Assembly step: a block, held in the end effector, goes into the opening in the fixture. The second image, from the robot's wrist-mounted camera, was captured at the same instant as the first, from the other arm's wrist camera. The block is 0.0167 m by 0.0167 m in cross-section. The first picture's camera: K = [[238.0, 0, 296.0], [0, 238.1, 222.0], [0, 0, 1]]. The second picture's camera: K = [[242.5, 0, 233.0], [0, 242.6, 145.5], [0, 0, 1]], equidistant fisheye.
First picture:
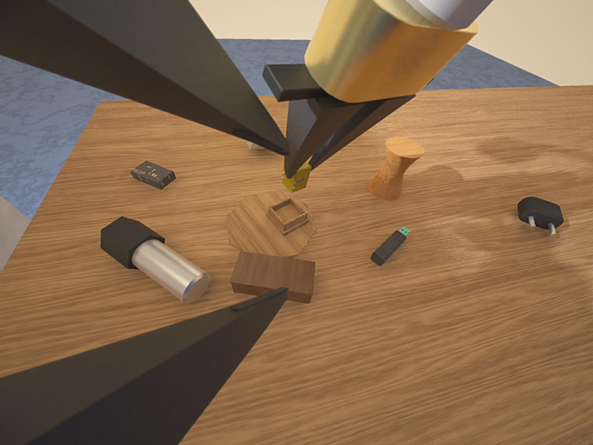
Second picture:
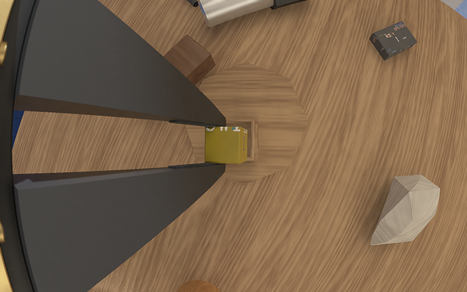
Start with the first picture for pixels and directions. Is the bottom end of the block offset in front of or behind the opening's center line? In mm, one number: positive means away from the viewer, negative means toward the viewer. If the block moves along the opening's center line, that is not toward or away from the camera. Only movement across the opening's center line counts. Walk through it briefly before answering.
Tip at [293, 185], opening at [287, 209]
Gap along the axis ≈ 25.7 mm
Pushed straight in, it lands at [291, 204]
Its miss has a component of 5.3 px away from the viewer
Scale that way ≈ 0.72 px/mm
Offset = 5.3 / 0.72 = 7.4 mm
So: +7.4
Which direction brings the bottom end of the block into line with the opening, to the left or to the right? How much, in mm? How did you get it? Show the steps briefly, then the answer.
Tip at [293, 185], opening at [287, 209]
Gap along the axis ≈ 25.7 mm
Pushed straight in, it lands at [291, 204]
Its miss has a component of 3.5 px to the right
Scale that way ≈ 0.99 px/mm
Offset = 3.5 / 0.99 = 3.5 mm
So: left, 3.5 mm
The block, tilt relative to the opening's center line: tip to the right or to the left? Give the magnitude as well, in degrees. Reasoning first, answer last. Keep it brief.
Tip at [293, 185]
10 mm back along its center line: [295, 177]
If it were straight, that would be at [293, 177]
The difference has a component of 1.4 px to the right
At about 1.1 px/mm, that's 1.4 / 1.1 = 1.3 mm
Its back end leans asin(1.3 / 10) = 7° that way, so its tip points to the left
So: left, 7 deg
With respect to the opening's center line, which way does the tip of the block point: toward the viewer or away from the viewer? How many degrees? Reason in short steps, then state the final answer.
Tip at [293, 185]
10 mm back along its center line: [295, 177]
If it were straight, that would be at [293, 177]
The difference has a component of 0.2 px away from the viewer
At about 0.72 px/mm, that's 0.2 / 0.72 = 0.3 mm
Its back end leans asin(0.3 / 10) = 2° that way, so its tip points toward the viewer
So: toward, 2 deg
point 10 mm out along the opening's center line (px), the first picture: [288, 202]
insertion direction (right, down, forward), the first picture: [-0.07, 0.64, 0.77]
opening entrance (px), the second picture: [232, 138]
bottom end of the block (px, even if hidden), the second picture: [232, 145]
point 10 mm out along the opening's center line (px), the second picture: [230, 136]
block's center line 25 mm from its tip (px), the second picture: [221, 144]
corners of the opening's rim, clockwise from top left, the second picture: [216, 121], [251, 121], [250, 156], [214, 156]
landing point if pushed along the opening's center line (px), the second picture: [237, 149]
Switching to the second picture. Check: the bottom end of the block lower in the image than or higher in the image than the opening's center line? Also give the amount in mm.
lower, 7.5 mm
